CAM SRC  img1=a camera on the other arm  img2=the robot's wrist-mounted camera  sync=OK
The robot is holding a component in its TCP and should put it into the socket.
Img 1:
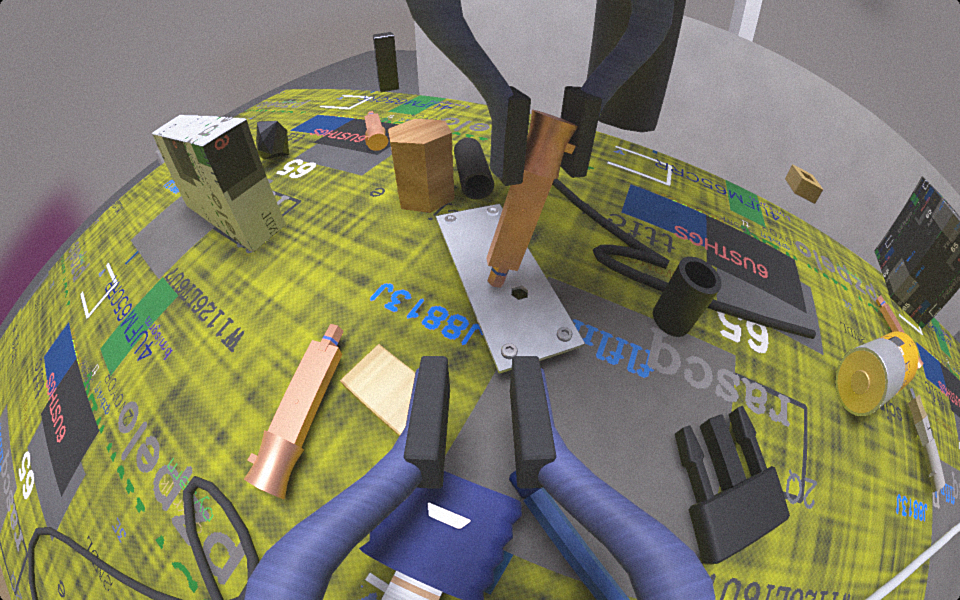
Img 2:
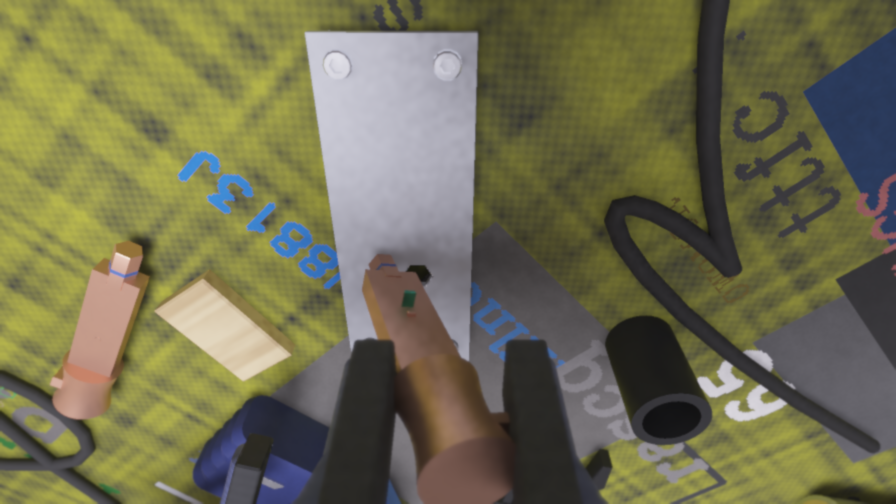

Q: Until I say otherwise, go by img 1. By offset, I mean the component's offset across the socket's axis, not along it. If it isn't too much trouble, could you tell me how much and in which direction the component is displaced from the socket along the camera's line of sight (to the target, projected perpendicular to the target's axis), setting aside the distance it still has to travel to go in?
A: 1.1 mm away from the camera
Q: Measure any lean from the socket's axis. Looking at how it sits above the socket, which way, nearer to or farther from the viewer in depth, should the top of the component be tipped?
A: Toward the viewer
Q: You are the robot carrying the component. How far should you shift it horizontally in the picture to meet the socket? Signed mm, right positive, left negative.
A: +9.4 mm
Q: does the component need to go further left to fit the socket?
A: no
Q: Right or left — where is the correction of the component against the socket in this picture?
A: Right
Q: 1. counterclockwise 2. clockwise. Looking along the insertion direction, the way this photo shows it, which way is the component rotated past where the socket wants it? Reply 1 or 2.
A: 2
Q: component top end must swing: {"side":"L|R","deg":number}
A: {"side":"L","deg":13}
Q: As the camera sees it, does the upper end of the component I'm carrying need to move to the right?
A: No
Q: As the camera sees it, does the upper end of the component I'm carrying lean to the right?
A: Yes
